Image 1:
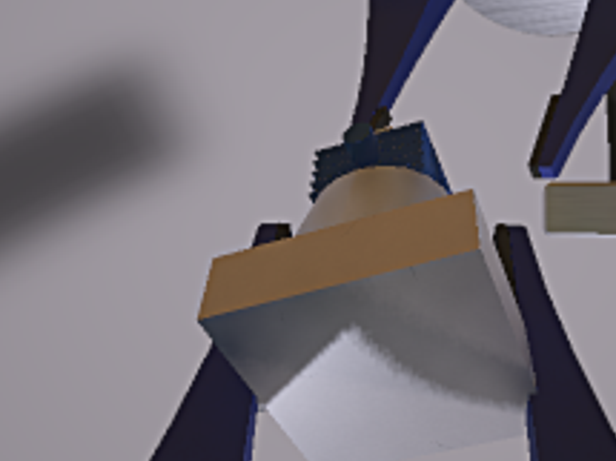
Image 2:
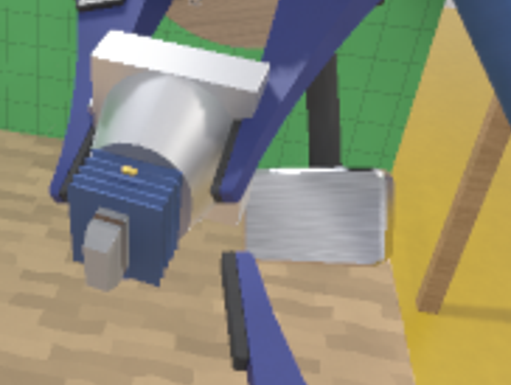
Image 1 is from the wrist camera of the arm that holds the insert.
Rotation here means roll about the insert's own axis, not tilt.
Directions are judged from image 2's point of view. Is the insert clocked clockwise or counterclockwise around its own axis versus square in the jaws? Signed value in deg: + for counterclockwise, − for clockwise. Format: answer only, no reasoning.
-20.0
